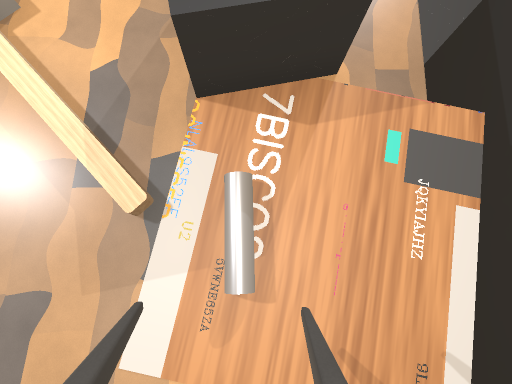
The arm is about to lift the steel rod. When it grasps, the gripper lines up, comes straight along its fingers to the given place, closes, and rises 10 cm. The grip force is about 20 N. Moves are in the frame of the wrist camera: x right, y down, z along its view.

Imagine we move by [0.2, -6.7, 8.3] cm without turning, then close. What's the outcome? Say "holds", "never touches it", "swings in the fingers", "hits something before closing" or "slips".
never touches it

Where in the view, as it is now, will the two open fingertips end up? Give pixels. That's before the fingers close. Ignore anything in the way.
[189, 167] and [286, 171]
